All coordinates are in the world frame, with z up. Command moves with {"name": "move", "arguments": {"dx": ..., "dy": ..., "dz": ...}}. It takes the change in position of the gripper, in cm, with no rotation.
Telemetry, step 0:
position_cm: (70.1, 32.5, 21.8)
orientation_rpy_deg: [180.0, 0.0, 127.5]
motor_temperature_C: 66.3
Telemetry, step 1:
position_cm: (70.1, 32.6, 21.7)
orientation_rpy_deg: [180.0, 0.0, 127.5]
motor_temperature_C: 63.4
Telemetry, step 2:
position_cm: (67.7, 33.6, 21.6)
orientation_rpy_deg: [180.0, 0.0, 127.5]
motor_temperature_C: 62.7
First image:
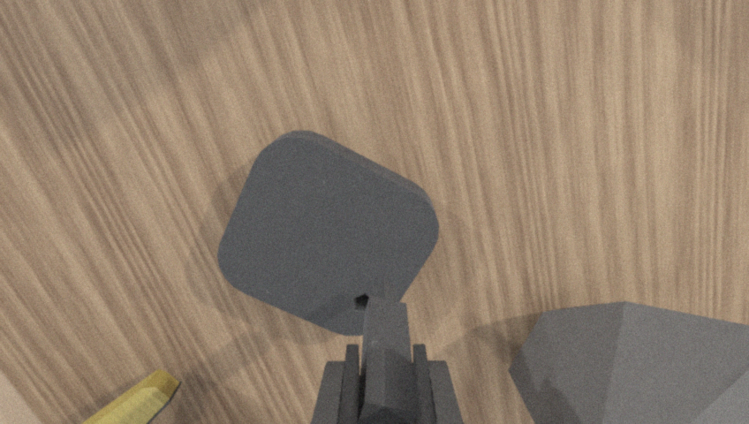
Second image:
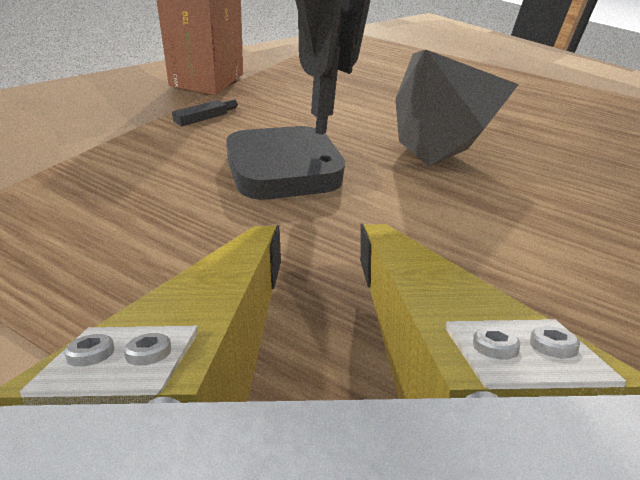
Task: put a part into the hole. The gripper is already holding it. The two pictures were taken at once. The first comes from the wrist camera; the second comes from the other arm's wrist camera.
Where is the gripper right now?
(67.7, 33.6, 21.6)
